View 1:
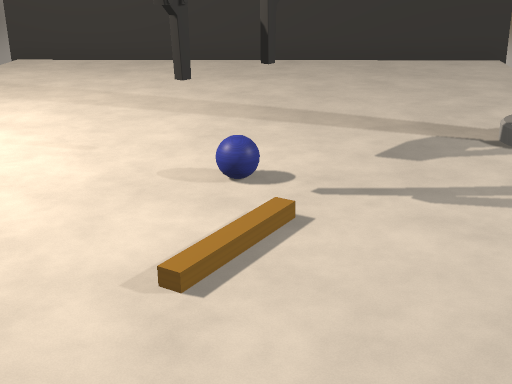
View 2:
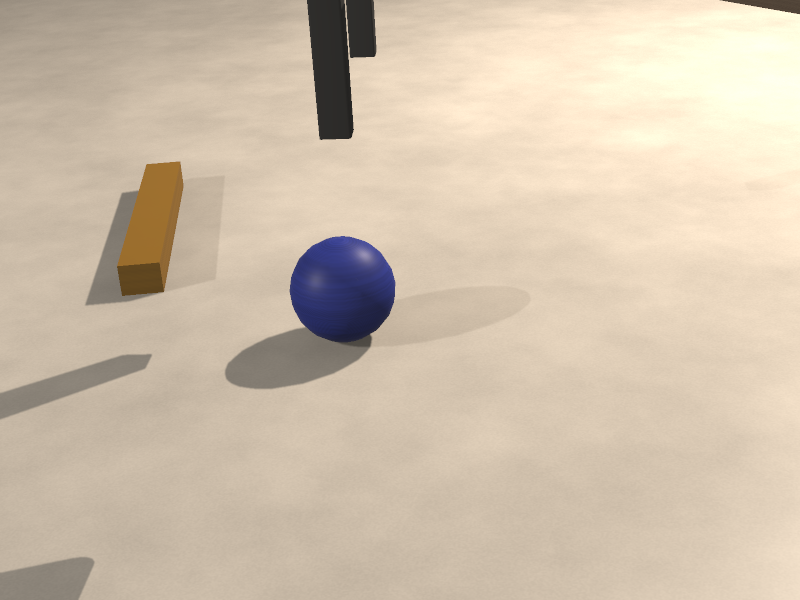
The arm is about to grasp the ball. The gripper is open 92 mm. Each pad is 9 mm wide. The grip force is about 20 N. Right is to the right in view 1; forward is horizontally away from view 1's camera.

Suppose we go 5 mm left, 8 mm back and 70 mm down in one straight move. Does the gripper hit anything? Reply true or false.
false
